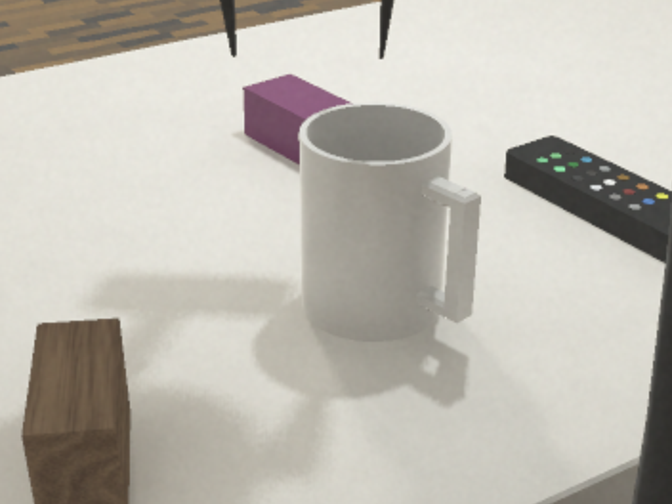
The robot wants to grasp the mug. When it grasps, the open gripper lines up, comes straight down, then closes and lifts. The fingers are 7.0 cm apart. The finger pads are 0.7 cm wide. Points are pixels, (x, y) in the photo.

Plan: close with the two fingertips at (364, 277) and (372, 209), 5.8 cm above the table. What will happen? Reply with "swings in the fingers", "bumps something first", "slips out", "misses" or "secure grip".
secure grip
